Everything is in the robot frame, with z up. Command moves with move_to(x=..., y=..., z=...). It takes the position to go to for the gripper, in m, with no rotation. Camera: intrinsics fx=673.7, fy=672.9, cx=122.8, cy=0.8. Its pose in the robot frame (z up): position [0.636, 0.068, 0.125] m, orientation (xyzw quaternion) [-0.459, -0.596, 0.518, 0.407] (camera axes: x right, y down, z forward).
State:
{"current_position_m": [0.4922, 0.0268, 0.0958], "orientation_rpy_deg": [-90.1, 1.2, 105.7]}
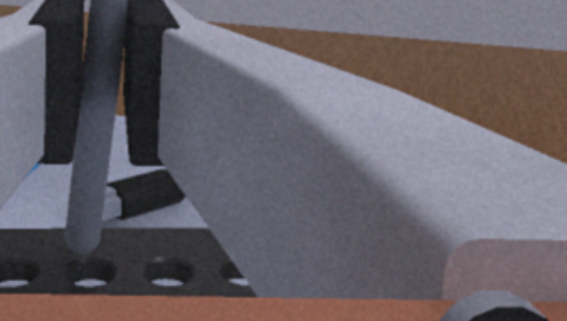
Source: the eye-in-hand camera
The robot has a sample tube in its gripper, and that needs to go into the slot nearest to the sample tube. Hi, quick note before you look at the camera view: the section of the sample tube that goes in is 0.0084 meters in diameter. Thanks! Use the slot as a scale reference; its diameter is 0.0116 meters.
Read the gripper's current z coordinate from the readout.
0.0958
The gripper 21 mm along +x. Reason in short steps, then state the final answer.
Now at [0.4922, 0.0268, 0.0958]
Move by [0.0210, 0.0000, 0.0000]
x: 0.4922 + 0.0210 = 0.5132
y: 0.0268 + 0.0000 = 0.0268
z: 0.0958 + 0.0000 = 0.0958
Final answer: move_to(x=0.5132, y=0.0268, z=0.0958)
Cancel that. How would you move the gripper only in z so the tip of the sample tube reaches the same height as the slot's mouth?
move_to(x=0.4922, y=0.0268, z=0.0921)
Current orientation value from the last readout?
[-90.1, 1.2, 105.7]
